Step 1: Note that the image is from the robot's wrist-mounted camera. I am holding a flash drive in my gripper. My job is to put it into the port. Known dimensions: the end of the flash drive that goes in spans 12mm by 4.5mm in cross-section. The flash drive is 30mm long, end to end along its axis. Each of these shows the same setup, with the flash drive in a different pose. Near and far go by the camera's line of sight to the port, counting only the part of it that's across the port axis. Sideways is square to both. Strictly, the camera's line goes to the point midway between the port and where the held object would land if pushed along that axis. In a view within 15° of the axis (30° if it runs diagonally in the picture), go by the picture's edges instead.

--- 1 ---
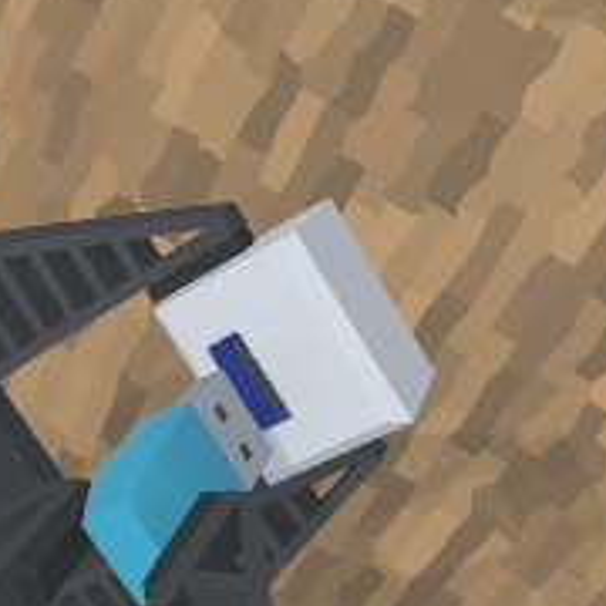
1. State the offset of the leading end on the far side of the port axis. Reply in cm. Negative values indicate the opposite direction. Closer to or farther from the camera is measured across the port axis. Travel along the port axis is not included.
0.28
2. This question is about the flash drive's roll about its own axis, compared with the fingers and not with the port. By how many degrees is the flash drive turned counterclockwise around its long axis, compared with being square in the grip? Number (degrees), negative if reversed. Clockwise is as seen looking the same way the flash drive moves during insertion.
27
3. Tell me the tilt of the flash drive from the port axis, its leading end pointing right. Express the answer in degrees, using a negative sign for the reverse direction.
-1
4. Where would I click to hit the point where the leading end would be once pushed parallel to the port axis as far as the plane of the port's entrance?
[244, 402]
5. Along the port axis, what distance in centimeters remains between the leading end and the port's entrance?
0.36 cm

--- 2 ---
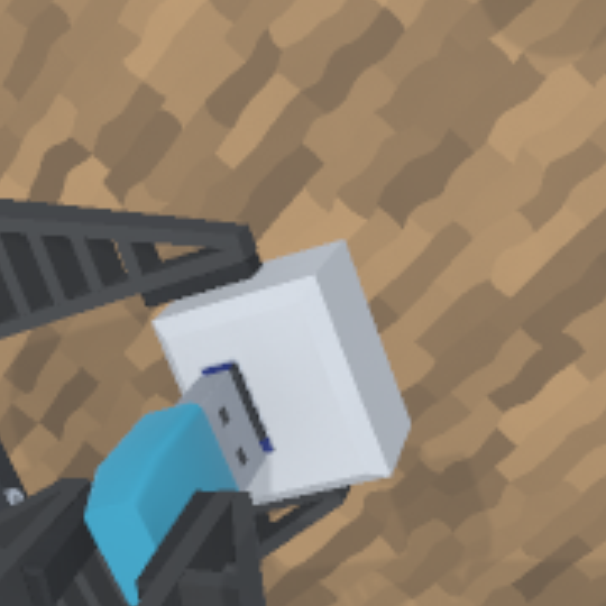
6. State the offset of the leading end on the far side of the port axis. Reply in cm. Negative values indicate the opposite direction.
0.01
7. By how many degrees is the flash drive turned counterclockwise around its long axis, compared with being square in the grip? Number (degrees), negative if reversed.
17
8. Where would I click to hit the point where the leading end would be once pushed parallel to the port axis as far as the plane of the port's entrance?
[237, 411]
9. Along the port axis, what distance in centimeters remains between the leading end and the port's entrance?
0.19 cm

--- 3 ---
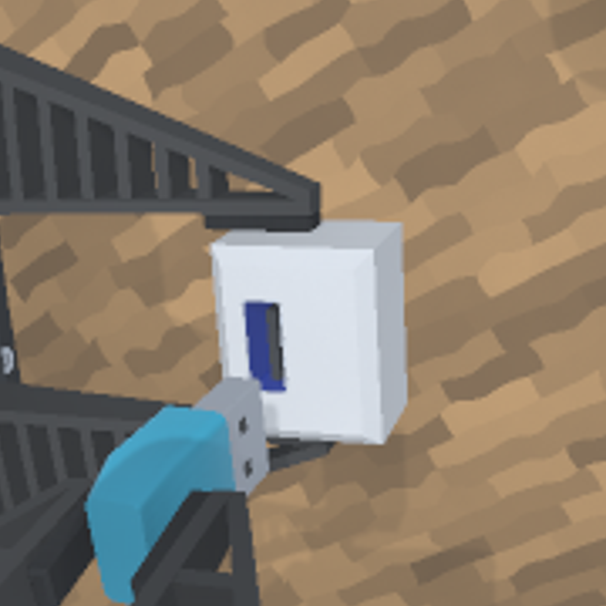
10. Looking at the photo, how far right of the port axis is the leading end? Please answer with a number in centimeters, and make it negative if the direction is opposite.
0.50
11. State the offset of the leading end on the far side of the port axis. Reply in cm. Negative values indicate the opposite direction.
0.08
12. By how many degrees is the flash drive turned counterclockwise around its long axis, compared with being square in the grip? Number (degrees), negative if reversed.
0
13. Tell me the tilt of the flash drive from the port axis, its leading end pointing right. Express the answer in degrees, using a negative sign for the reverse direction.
2
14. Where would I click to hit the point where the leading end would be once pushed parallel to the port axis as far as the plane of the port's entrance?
[288, 377]
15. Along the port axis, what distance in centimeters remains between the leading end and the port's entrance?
1.43 cm

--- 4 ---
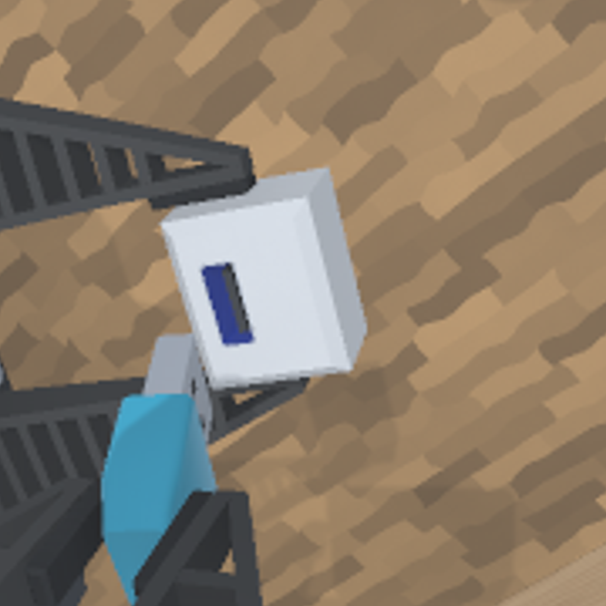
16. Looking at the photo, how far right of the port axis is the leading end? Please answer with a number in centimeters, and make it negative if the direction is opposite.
0.34
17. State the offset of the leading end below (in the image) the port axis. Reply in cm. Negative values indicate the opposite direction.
-0.33
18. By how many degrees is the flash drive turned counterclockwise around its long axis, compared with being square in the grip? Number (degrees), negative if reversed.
-1
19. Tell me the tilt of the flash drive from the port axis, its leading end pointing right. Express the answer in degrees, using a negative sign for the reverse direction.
-8
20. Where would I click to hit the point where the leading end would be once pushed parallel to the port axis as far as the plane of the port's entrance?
[247, 283]
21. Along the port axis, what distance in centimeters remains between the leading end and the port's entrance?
2.70 cm

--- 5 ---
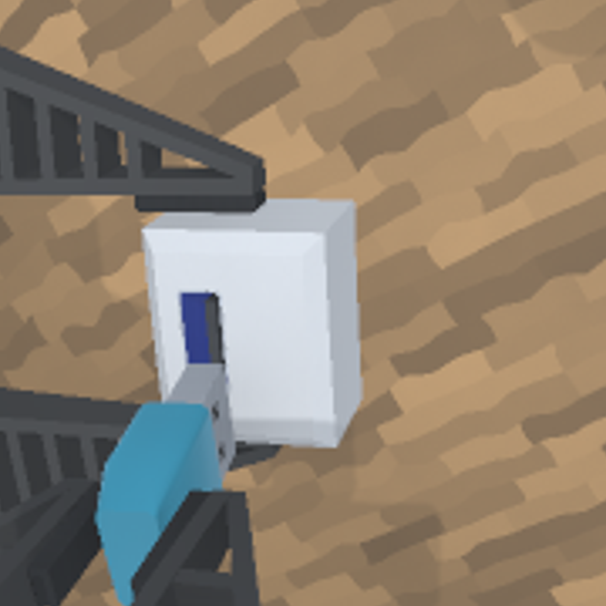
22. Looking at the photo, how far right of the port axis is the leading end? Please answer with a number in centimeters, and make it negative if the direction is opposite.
0.56
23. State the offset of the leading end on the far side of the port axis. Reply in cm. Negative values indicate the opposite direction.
0.57
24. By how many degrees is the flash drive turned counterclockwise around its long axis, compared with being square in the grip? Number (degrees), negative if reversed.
0
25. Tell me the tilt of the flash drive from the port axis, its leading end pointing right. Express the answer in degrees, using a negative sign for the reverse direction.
-6
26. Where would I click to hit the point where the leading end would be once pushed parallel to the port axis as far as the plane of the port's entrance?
[214, 405]
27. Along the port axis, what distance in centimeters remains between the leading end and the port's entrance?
0.06 cm

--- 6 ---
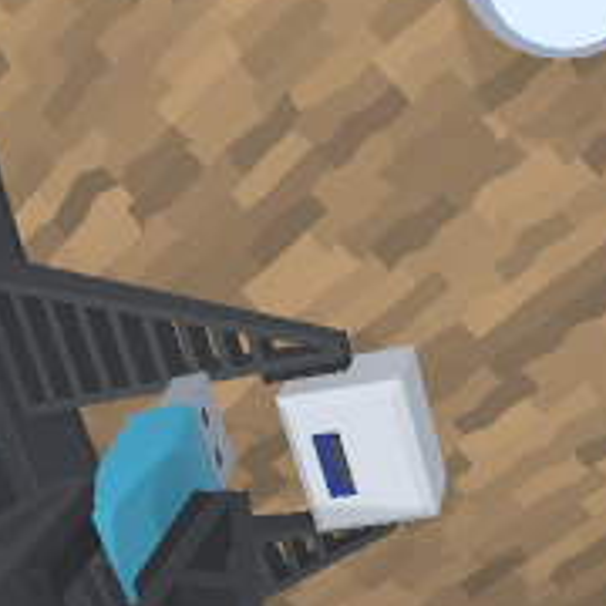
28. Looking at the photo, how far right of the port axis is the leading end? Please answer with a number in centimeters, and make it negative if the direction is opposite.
-1.93
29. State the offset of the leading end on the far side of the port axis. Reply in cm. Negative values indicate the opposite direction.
-2.51
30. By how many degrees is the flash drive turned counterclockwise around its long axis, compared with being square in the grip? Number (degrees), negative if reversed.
11
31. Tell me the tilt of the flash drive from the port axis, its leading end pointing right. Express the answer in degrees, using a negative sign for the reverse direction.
-5
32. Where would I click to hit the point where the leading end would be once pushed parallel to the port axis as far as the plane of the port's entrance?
[295, 290]
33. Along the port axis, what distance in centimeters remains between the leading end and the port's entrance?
4.56 cm

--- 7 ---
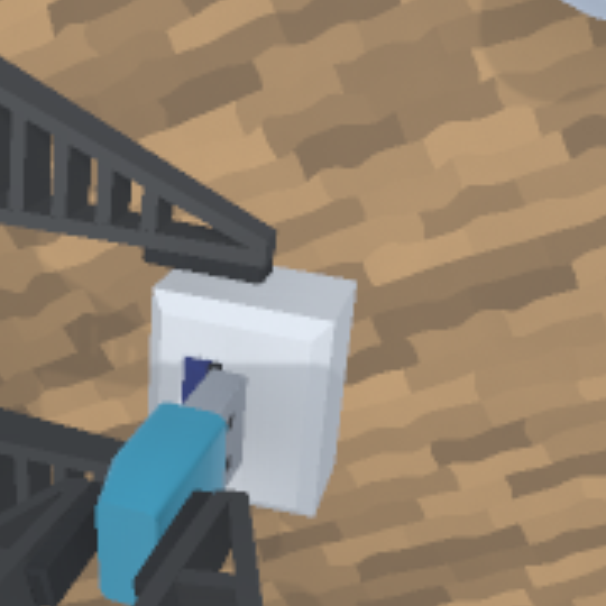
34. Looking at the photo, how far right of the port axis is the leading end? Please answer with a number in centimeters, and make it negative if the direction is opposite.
0.33
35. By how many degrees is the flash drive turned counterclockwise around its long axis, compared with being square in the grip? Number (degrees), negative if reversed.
-10
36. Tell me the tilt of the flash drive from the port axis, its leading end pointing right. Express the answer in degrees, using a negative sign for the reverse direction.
2
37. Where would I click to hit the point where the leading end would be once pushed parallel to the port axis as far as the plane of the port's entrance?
[228, 415]
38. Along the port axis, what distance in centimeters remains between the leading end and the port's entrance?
0.03 cm

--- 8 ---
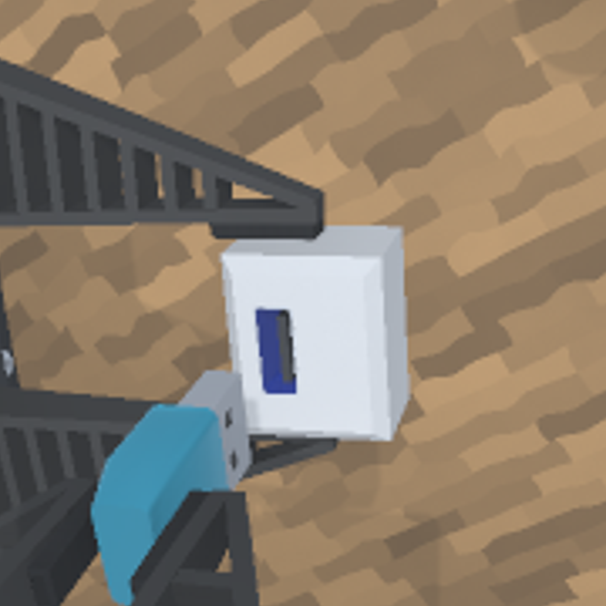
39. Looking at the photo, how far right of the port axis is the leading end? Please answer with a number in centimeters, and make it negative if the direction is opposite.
0.00
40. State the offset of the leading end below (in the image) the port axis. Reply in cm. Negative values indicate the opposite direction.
0.00
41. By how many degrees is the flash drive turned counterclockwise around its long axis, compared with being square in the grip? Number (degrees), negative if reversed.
0
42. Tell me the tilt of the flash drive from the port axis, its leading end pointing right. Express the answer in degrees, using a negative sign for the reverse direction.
0
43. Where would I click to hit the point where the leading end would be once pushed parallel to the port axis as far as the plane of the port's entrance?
[276, 352]
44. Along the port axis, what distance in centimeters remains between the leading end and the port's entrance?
1.93 cm
